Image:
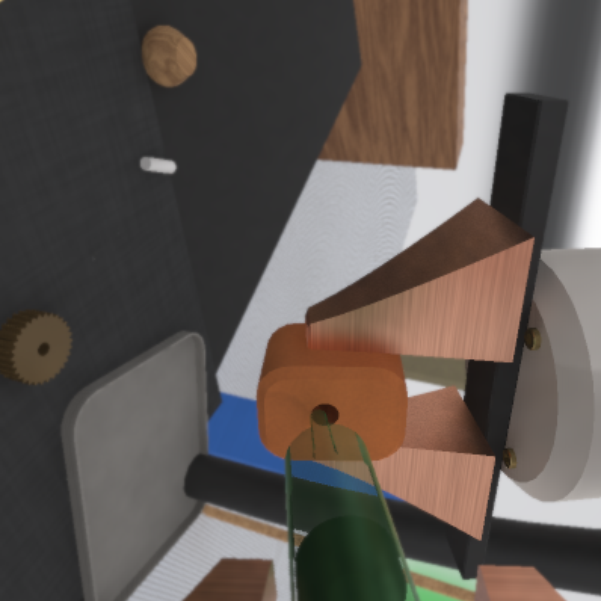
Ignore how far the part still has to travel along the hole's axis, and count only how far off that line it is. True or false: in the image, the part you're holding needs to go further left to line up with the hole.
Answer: False
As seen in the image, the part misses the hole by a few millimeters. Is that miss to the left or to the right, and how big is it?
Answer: To the left, 1.5 mm
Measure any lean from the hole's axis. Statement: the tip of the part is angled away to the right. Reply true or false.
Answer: false
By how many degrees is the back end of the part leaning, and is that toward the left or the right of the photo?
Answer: 6°, toward the right.
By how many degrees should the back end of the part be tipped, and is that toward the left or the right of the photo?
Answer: 6°, toward the left.
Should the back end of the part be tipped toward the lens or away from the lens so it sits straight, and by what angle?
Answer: Away from the lens, 13°
